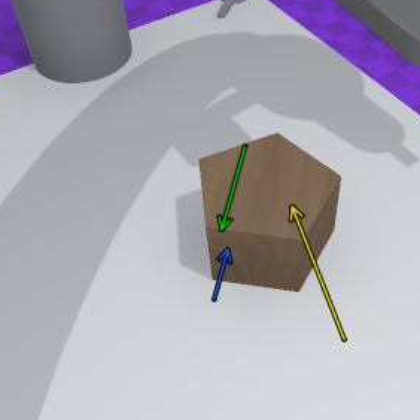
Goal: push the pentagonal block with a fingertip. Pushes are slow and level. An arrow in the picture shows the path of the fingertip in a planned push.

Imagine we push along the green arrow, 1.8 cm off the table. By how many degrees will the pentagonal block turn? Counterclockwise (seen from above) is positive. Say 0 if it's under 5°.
31
